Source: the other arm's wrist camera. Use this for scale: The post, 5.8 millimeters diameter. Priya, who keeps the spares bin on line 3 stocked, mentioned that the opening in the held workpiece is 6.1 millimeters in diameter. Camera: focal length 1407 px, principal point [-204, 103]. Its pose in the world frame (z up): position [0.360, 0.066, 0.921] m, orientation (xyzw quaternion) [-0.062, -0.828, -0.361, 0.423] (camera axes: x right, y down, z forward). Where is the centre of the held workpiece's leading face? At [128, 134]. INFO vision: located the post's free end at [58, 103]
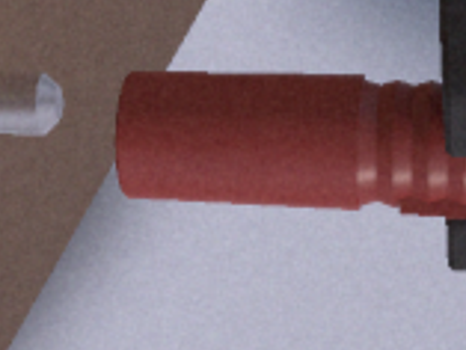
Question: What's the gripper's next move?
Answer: Move the held workpiece 3 mm up in the image and 8 mm closer to the camera. Then slide it straight on.
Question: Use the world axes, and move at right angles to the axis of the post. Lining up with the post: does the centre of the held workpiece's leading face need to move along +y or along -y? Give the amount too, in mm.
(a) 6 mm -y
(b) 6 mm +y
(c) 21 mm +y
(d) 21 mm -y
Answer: a
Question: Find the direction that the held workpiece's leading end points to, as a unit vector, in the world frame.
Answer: [0.28, 0.44, -0.85]
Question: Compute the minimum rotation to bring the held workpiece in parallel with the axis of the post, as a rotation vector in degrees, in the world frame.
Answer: [1, -1, 0]
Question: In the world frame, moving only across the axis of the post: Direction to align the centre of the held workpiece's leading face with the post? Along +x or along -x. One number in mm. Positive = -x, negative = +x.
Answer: -5
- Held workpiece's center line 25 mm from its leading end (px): [411, 144]
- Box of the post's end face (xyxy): [54, 86, 63, 119]
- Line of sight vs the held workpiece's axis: 78 degrees
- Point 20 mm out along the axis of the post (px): [285, 103]
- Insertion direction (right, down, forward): [-0.90, 0.00, 0.43]
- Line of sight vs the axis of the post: 75 degrees
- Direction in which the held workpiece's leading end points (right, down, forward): [-0.90, -0.03, 0.43]
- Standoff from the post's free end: 5 mm
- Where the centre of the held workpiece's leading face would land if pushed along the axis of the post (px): [79, 134]
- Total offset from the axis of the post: 8 mm
